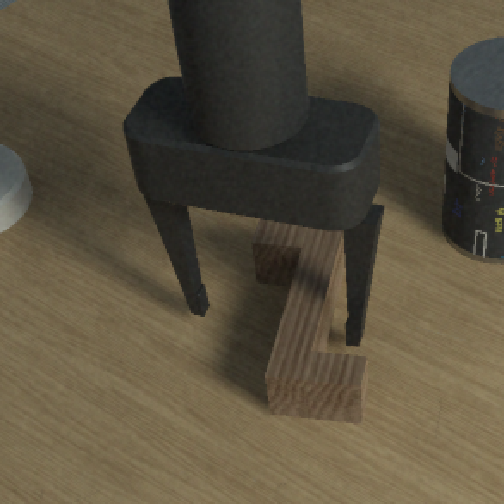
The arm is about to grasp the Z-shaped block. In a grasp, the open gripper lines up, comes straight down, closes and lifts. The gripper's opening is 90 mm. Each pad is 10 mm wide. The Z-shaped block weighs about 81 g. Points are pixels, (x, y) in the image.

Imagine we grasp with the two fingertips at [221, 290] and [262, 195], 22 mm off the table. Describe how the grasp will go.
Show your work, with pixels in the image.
Way in: clear.
Between the pads: nothing. They close 4 mm to the side of it.
Answer: The fingers miss it, and close on air.
